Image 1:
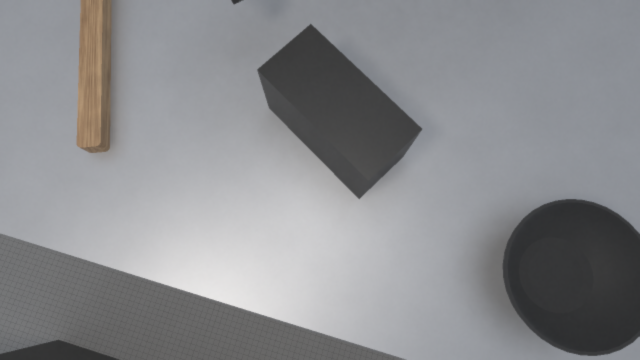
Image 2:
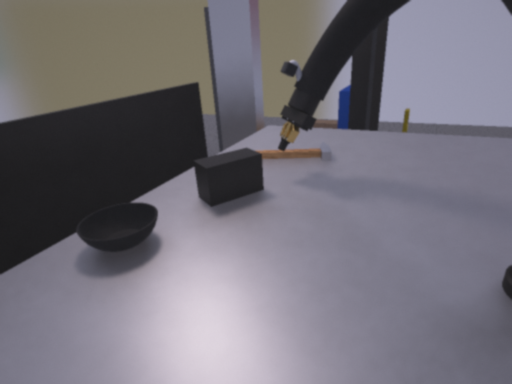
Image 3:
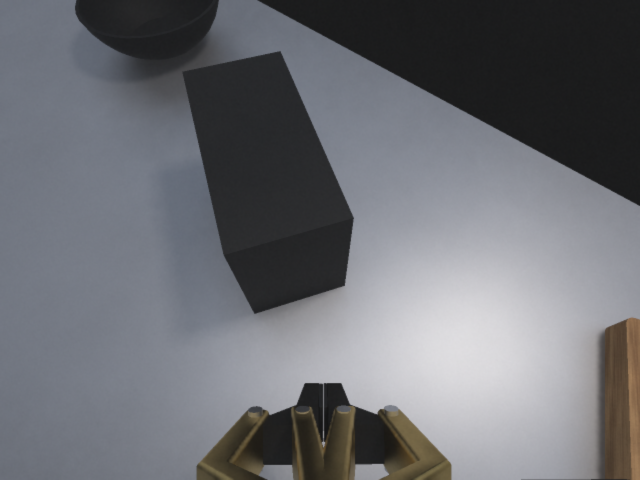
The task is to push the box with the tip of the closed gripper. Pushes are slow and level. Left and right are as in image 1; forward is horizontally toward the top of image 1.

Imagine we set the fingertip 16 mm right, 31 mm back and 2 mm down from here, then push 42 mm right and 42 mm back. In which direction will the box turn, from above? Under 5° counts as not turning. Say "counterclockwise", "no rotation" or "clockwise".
no rotation
